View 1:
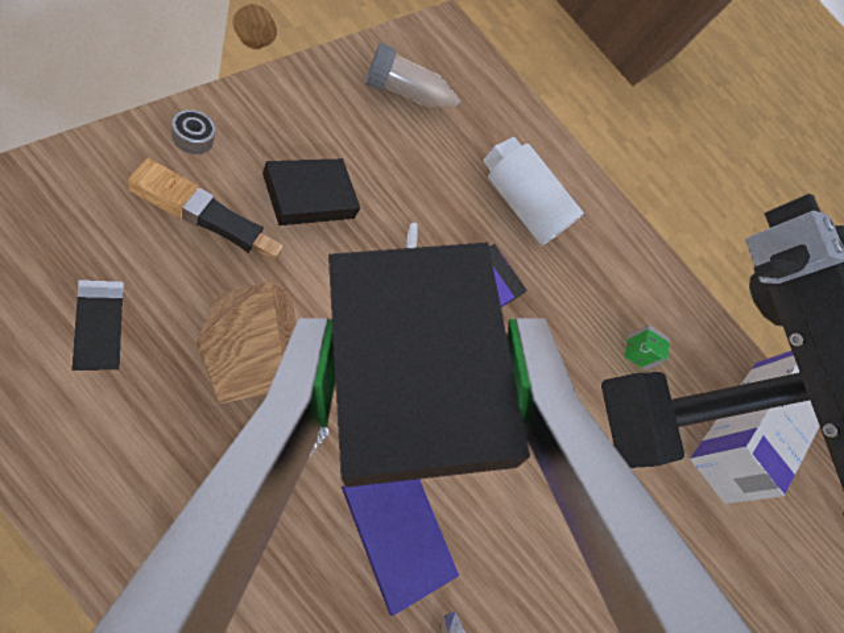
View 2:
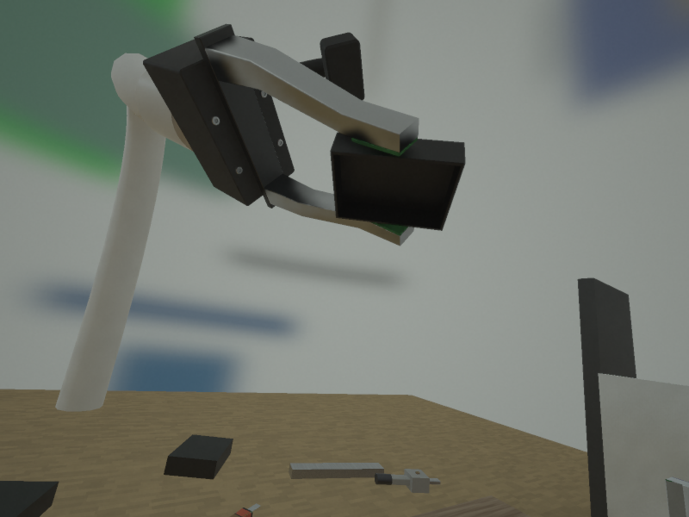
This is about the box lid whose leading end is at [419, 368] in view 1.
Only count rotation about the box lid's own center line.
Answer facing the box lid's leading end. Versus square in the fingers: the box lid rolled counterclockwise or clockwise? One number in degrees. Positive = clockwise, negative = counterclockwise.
6.8

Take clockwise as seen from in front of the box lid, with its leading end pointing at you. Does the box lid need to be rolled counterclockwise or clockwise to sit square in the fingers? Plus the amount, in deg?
counterclockwise, 6.8°
